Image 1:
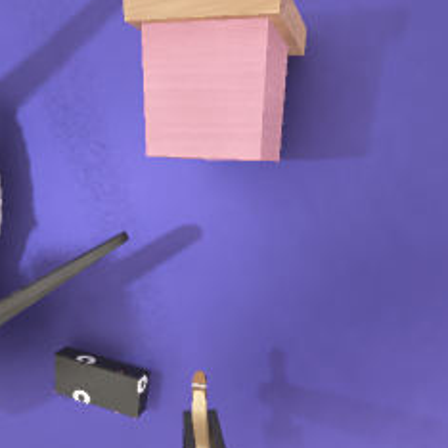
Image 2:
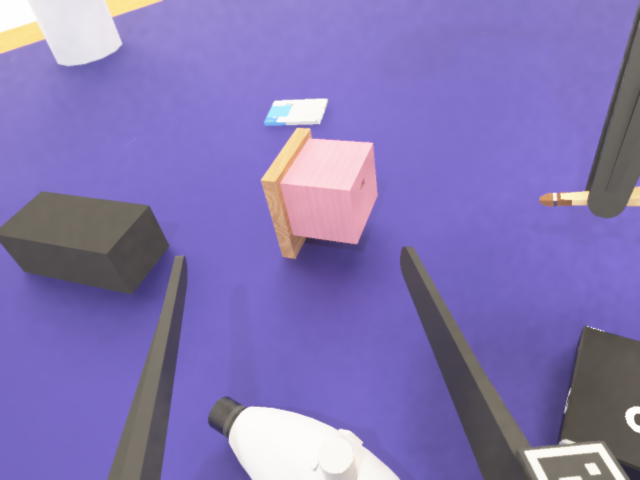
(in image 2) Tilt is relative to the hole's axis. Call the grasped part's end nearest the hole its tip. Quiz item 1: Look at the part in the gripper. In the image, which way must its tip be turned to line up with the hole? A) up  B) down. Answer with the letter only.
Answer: A
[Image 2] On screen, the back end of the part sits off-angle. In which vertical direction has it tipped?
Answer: Up
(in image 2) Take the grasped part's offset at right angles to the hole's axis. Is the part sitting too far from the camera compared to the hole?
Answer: No
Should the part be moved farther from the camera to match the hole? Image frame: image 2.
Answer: Yes
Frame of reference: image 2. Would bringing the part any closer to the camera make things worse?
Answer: Yes
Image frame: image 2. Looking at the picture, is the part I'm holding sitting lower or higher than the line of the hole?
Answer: higher
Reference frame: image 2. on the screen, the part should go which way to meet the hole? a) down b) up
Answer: a
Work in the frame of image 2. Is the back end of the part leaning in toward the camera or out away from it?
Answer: toward
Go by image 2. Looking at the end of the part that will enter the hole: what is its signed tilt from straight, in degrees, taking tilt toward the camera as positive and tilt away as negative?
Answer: -2°
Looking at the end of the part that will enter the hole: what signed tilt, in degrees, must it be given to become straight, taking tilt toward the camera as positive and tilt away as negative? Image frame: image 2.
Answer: 2°
